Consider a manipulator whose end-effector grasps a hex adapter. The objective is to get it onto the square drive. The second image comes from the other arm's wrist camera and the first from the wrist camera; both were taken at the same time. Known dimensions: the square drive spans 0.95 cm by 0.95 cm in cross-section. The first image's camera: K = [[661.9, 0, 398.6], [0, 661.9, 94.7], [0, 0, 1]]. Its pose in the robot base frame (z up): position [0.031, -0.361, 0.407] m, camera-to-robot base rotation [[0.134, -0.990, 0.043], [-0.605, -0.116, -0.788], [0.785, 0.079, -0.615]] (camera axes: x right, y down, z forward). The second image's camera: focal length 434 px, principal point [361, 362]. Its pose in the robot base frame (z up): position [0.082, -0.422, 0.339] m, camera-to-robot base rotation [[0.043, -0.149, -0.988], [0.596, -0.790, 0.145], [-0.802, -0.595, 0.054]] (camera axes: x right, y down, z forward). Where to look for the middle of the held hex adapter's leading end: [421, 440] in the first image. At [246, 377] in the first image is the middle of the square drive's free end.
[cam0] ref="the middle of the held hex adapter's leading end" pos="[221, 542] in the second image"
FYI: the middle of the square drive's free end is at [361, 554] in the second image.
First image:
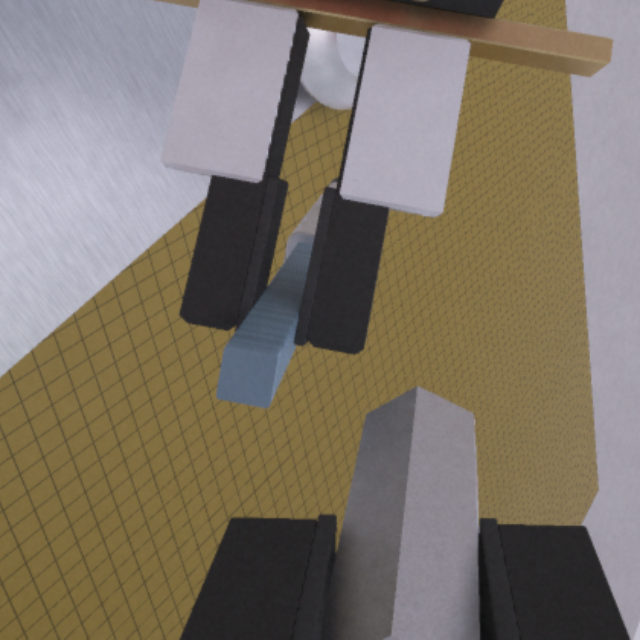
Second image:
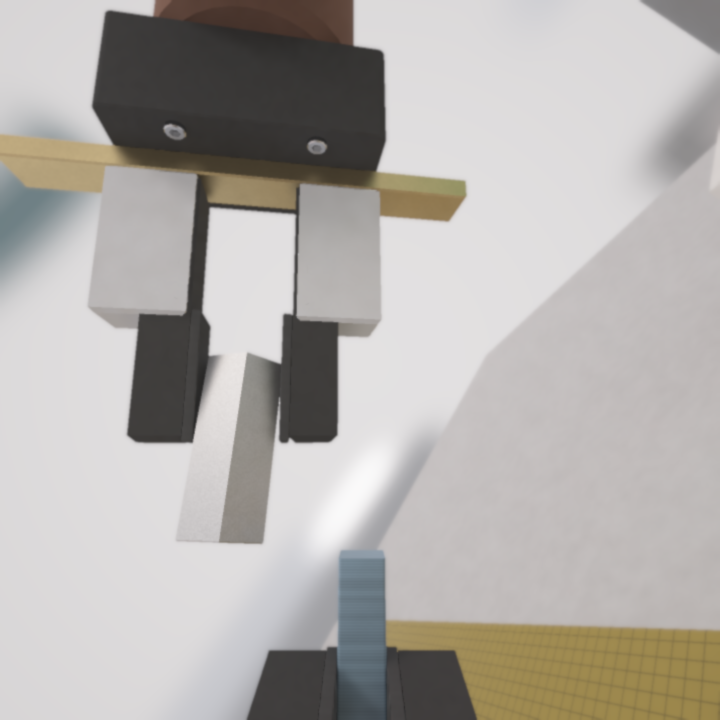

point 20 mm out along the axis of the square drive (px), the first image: [209, 443]
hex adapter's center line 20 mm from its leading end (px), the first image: [413, 540]
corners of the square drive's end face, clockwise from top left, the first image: [224, 345], [278, 355], [269, 408], [215, 398]
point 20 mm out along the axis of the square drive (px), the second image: [361, 457]
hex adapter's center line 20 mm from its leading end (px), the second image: [234, 452]
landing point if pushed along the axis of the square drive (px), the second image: [220, 550]
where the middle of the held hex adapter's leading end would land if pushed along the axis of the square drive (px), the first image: [421, 434]

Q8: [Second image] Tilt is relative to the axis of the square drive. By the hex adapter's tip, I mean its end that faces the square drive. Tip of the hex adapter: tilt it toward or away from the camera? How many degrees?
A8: Away, 8.6°

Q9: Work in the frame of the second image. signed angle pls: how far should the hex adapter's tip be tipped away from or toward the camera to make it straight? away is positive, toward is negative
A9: +8.6°

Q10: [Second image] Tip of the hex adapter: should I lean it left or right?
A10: Right.

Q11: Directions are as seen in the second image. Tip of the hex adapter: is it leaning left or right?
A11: Left.

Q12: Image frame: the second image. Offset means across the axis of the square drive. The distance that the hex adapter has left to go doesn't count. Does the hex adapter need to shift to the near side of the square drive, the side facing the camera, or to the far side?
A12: near

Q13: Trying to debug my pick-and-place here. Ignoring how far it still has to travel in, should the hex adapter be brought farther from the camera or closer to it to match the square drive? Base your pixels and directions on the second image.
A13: Closer

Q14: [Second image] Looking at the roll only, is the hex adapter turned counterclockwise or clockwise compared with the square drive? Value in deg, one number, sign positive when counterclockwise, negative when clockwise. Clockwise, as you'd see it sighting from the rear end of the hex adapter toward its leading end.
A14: +13.6
